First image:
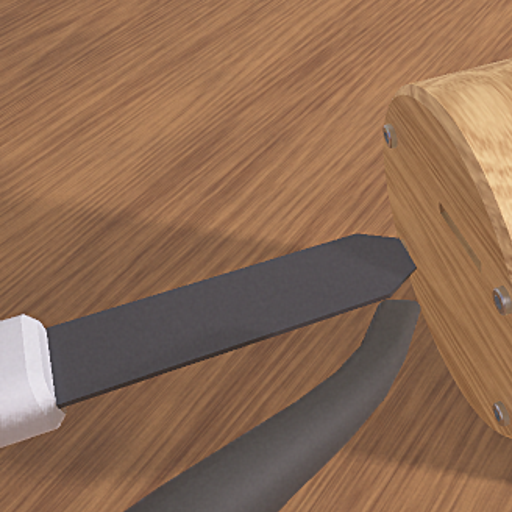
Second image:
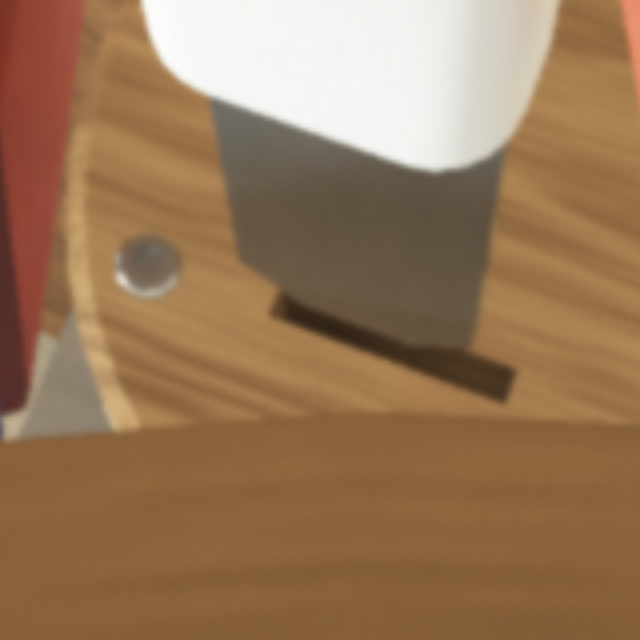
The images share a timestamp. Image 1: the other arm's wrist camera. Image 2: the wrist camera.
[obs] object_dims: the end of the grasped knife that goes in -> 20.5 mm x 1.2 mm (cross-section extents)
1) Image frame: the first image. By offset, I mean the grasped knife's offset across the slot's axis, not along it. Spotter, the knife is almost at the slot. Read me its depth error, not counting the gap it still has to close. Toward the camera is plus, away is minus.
+3.4 mm
